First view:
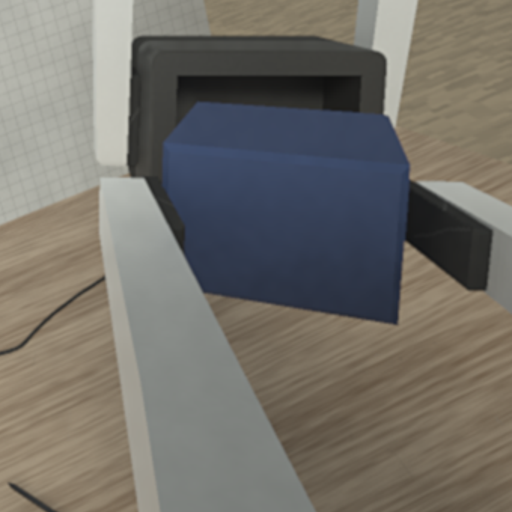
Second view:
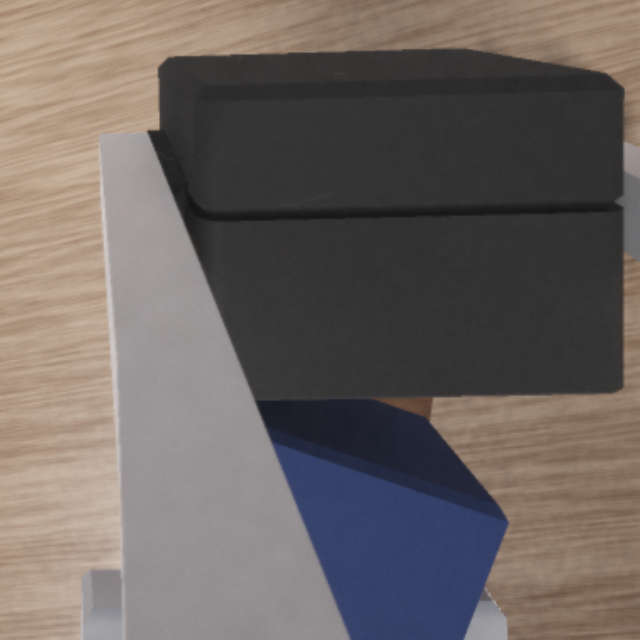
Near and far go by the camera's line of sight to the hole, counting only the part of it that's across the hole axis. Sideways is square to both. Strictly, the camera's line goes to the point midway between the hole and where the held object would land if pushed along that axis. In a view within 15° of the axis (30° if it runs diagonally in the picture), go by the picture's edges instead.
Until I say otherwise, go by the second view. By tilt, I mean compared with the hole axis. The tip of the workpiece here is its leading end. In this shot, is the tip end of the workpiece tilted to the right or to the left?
It's tilted to the right.

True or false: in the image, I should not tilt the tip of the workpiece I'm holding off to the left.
False

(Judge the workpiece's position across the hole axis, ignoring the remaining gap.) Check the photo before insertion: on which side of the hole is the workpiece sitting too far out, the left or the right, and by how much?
The left, 0.8 mm

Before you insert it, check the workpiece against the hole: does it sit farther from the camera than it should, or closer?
Farther

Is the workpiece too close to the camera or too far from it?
Too far

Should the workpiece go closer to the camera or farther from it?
Closer
